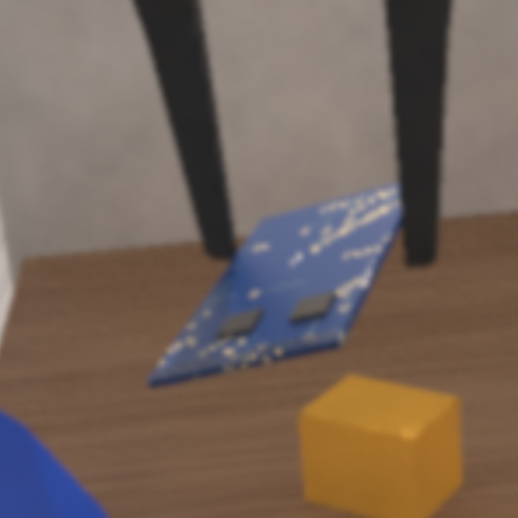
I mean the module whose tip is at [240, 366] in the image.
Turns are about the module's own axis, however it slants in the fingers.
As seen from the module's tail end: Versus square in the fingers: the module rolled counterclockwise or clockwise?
Clockwise

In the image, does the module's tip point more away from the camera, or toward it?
Toward

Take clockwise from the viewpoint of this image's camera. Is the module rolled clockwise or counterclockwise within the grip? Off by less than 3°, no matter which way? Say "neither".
Counterclockwise
